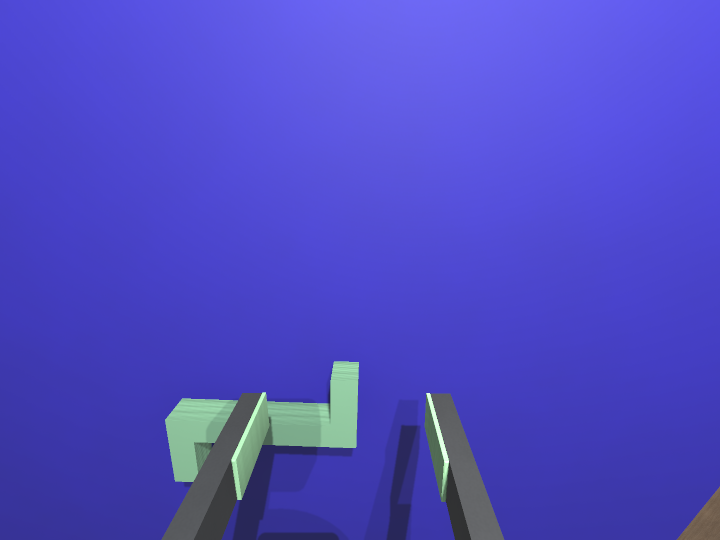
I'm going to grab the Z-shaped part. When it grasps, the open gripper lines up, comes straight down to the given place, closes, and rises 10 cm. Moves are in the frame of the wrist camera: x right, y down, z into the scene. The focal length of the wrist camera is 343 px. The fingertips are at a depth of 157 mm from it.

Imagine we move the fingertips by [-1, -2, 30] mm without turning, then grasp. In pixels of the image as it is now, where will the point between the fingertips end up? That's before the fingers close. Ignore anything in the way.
[346, 383]

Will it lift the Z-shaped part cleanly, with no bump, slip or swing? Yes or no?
Yes

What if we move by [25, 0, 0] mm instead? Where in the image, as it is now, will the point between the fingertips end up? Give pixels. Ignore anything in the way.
[401, 409]

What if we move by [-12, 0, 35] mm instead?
[327, 384]

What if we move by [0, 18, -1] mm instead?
[346, 448]
